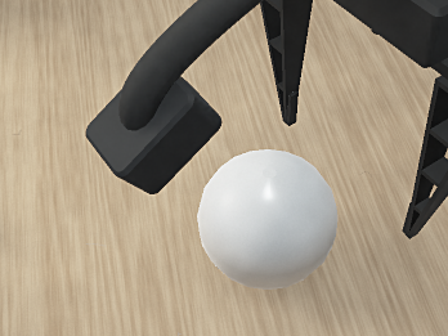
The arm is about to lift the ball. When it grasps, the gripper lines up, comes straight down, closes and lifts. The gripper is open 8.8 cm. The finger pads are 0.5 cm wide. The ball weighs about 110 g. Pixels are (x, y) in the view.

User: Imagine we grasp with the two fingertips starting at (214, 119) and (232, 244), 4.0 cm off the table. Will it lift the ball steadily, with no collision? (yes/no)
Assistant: no
